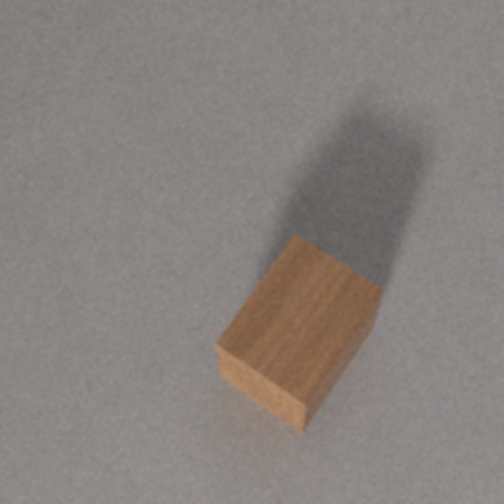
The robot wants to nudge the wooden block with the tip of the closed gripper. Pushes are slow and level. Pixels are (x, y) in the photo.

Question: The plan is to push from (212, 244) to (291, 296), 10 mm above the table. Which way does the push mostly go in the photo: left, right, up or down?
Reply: right

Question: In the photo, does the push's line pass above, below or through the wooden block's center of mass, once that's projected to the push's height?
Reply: Above it

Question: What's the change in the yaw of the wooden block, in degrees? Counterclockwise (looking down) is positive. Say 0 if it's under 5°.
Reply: -35
